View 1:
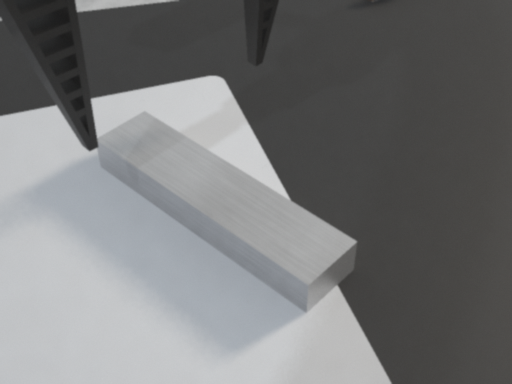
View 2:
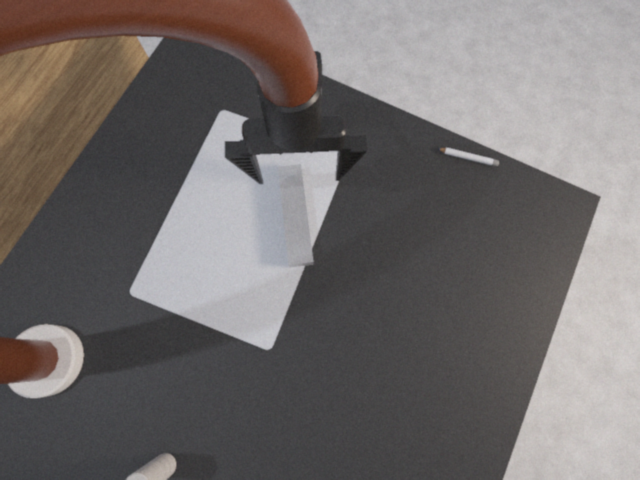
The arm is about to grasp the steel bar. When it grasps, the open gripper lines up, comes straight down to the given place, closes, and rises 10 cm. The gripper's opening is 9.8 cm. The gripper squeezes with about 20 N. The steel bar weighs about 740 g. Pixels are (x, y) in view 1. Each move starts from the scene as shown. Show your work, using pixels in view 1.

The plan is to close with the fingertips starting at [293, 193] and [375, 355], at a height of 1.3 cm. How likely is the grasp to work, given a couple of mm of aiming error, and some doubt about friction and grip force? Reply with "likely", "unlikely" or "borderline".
Way in: clear.
The fingers overlap it by 0.6 cm from their tips.
They meet a corner or a slope.
That's too steep for friction to hold.
Answer: unlikely

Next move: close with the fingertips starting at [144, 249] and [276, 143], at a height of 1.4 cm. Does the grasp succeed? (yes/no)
Way in: clear.
The fingers overlap it by 0.5 cm from their tips.
Width at the pads: 3.4 cm
Once gripped, the pads press on it head-on.
Weight: about 740 g
Center of mass: [216, 200], 0.1 cm horizontally from the middle of where it's gripped
The pads can hold that.
Answer: yes

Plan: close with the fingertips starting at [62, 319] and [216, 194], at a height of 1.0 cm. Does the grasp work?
Way in: a finger hits the steel bar at [211, 178].
Answer: No

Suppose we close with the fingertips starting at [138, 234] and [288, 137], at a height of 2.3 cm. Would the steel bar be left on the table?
Way in: clear.
Between the pads: nothing. They close 0.3 cm short of it.
Answer: Yes

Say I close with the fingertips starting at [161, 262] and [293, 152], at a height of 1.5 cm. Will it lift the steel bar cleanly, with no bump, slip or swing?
Way in: clear.
The fingers overlap it by 0.4 cm from their tips.
Width at the pads: 3.4 cm
Once gripped, the pads press on it head-on.
Weight: about 740 g
Center of mass: [216, 200], 1.1 cm horizontally from the middle of where it's gripped
The pads can hold that.
Answer: Yes

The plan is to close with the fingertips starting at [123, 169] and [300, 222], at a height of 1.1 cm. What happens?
Way in: a finger hits the steel bar at [121, 157].
Answer: A finger hits the steel bar on the way in.

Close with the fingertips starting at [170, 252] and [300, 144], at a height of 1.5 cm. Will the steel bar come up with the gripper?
Way in: clear.
The fingers overlap it by 0.4 cm from their tips.
Width at the pads: 3.3 cm
Once gripped, the pads press on it head-on.
Weight: about 740 g
Center of mass: [216, 200], 1.1 cm horizontally from the middle of where it's gripped
The pads can hold that.
Answer: Yes.

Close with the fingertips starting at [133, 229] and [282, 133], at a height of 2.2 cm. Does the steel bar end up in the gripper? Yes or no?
Way in: clear.
Between the pads: nothing. They close 0.2 cm short of it.
Answer: No
